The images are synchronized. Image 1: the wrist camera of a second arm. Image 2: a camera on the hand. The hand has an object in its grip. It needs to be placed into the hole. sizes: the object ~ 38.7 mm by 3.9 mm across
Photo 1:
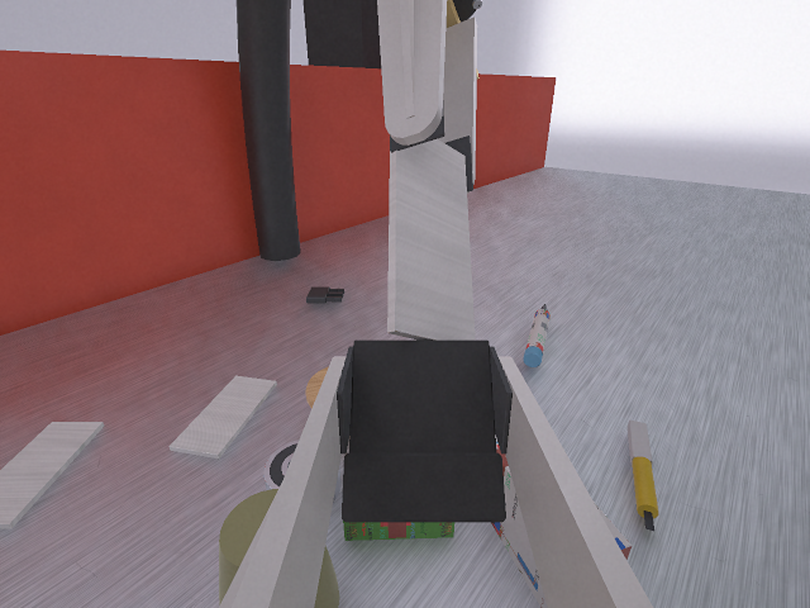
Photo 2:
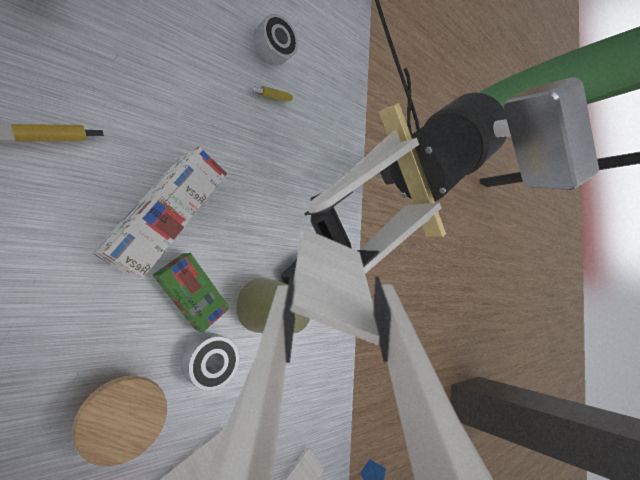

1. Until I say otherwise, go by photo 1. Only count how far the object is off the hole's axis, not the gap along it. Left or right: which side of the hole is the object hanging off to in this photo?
right

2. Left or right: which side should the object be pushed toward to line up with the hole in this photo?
left

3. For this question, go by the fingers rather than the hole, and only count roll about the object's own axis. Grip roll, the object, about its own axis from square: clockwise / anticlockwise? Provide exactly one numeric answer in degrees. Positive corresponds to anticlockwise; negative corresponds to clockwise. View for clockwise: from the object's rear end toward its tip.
-25

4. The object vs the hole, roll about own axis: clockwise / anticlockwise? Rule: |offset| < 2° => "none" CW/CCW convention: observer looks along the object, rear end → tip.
anticlockwise
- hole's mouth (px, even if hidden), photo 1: (420, 344)
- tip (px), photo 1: (434, 342)
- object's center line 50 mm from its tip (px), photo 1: (431, 217)
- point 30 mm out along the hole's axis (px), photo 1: (419, 265)
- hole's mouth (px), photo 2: (333, 248)
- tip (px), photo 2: (330, 242)
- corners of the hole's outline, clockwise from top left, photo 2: (316, 223), (323, 220), (349, 272), (342, 275)
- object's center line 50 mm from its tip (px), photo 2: (333, 280)
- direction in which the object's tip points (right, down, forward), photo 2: [0.00, -0.36, 0.93]
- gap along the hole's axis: 0.7 mm
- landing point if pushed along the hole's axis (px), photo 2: (330, 242)
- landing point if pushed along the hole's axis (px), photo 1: (434, 344)

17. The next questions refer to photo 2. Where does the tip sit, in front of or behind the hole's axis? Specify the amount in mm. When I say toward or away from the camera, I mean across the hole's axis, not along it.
in front, 4.5 mm
